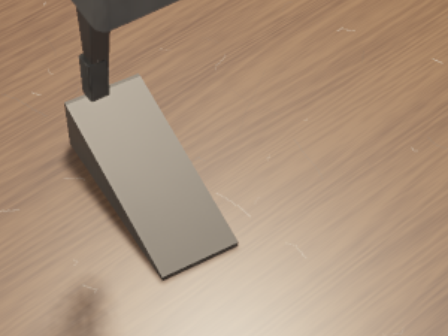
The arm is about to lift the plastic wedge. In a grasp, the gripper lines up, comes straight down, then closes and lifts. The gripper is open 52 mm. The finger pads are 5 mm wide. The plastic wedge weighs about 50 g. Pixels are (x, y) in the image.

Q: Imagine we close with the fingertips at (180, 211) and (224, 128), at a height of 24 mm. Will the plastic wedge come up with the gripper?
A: No
